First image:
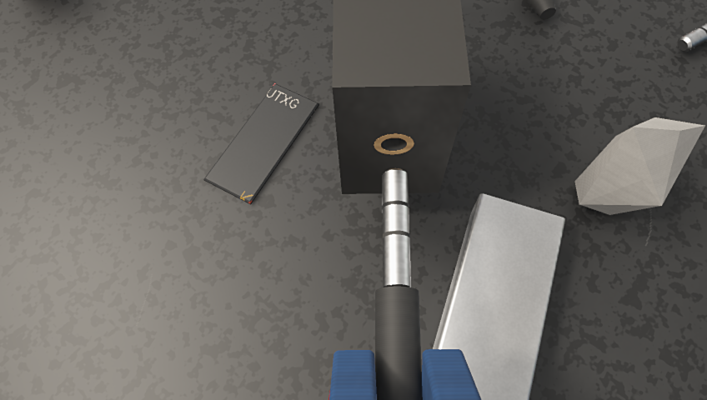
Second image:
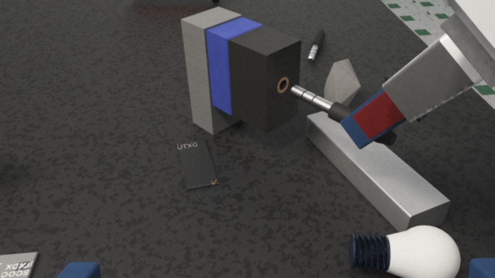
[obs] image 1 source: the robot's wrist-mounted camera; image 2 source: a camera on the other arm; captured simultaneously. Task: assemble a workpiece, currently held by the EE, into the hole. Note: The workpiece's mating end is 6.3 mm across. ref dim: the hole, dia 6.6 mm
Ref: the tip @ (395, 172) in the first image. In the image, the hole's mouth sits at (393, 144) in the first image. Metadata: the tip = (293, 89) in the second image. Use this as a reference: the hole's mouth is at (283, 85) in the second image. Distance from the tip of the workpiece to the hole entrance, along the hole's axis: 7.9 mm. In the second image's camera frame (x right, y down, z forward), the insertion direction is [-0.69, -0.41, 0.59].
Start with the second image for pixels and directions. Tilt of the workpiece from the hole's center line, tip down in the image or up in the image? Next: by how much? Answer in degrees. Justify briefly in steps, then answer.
Tip at (293, 89)
50 mm back along its center line: (364, 125)
If it were straight, that would be at (365, 123)
The difference has a component of 2.8 px down in the image
At about 1.95 px/mm, that's 2.8 / 1.95 = 1.4 mm
Its back end leans asin(1.4 / 50) = 2° that way, so its tip points up in the image
So: 2 degrees up
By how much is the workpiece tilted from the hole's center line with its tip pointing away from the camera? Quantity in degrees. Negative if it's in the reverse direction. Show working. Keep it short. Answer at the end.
Tip at (293, 89)
50 mm back along its center line: (364, 125)
If it were straight, that would be at (365, 123)
The difference has a component of 0.3 px closer to the camera
At about 0.79 px/mm, that's 0.3 / 0.79 = 0.4 mm
Its back end leans asin(0.4 / 50) = 0° that way
So: 0
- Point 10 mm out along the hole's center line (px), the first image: (395, 179)
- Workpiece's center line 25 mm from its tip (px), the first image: (396, 270)
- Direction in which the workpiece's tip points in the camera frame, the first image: [0.02, -0.92, 0.40]
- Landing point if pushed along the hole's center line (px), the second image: (283, 85)
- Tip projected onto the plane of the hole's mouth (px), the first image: (393, 144)
